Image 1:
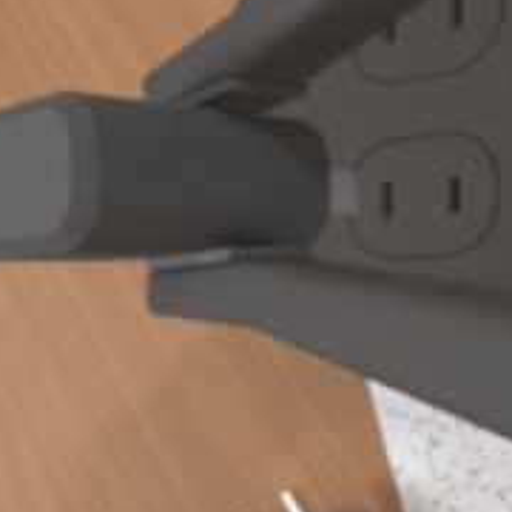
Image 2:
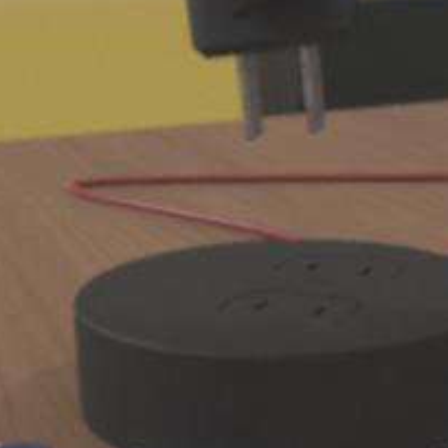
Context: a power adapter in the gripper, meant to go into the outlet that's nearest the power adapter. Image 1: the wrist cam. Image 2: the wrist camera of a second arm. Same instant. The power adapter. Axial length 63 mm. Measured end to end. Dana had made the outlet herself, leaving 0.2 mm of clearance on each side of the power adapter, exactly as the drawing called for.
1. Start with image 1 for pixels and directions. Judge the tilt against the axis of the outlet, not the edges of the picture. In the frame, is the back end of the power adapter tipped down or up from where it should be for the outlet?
down
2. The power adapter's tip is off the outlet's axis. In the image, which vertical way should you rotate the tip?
Down
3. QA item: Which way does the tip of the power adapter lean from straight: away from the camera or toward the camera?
The tip leans 6° toward the camera.
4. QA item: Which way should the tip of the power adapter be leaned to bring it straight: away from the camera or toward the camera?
The tip should be leaned 6° away from the camera.
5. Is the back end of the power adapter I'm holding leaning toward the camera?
No.
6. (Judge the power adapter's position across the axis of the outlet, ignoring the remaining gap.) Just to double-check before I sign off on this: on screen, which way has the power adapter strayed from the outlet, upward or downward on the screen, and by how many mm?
Downward, 2.5 mm
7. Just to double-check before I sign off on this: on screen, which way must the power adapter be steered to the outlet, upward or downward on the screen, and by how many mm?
Upward, 2.5 mm
